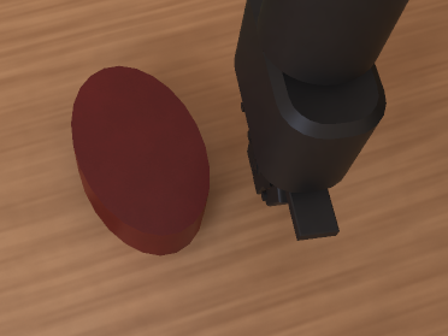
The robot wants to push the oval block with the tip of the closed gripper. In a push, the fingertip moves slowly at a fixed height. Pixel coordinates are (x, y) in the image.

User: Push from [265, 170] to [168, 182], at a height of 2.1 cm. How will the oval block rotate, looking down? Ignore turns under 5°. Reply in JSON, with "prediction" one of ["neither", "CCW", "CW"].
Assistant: {"prediction": "CW"}

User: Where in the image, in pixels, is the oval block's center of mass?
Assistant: [139, 158]

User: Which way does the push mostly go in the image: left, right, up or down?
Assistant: left
